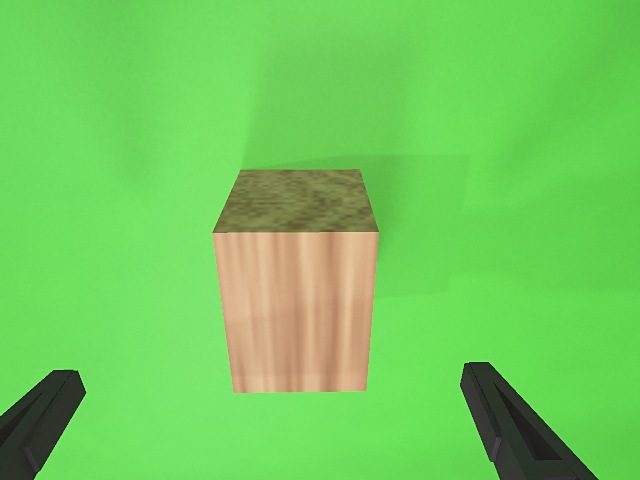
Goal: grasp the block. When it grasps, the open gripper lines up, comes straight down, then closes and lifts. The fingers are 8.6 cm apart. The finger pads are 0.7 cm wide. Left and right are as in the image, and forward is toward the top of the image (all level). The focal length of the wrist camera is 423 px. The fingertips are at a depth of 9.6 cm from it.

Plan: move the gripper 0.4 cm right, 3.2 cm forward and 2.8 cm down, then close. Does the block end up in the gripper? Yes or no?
Yes
